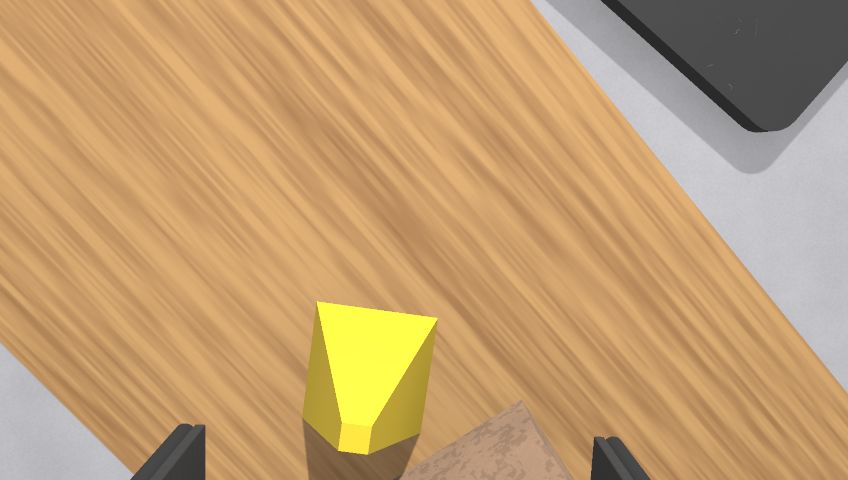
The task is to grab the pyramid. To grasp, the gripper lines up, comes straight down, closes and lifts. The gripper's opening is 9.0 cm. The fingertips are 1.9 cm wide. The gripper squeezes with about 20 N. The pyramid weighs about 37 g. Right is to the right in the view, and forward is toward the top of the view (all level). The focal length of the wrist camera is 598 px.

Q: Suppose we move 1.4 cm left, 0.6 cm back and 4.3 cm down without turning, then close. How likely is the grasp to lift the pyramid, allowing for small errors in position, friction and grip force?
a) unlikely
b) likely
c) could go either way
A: b

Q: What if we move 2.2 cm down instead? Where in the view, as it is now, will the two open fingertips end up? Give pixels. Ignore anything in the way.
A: (234, 421) and (566, 432)

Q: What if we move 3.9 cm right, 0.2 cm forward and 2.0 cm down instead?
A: (377, 417) and (710, 427)

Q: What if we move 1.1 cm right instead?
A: (254, 462) and (636, 473)

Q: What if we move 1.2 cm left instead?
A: (152, 463) and (537, 474)

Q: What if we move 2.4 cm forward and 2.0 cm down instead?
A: (227, 338) and (571, 350)

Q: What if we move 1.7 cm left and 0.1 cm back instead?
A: (131, 467) and (517, 478)

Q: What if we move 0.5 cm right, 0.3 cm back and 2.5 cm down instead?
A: (258, 426) and (582, 436)

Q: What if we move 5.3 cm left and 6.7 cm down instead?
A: (117, 366) and (380, 375)
